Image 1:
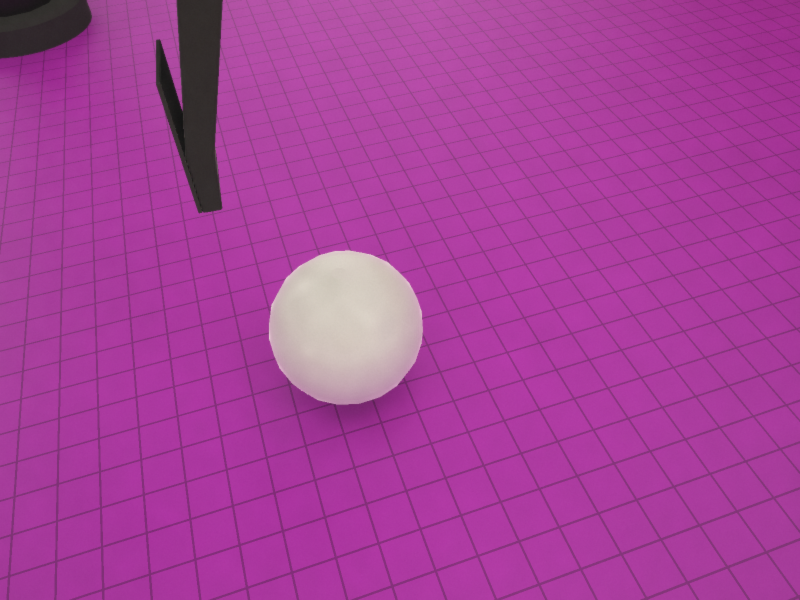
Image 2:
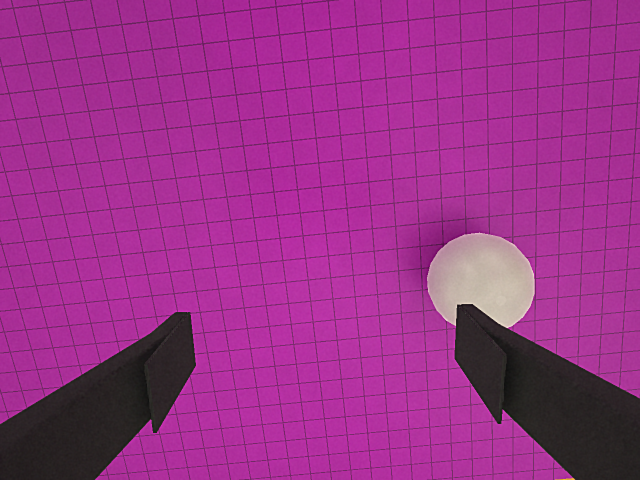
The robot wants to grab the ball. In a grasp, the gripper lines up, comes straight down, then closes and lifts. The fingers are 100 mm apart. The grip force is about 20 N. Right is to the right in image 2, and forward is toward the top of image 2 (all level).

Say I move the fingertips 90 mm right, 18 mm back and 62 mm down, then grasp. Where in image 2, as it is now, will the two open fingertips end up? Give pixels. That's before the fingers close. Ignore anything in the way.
(396, 317) and (578, 312)

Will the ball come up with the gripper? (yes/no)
yes

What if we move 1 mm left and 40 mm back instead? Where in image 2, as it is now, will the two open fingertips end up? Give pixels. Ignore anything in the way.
(197, 431) and (444, 424)

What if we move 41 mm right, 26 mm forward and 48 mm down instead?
(304, 244) and (509, 238)
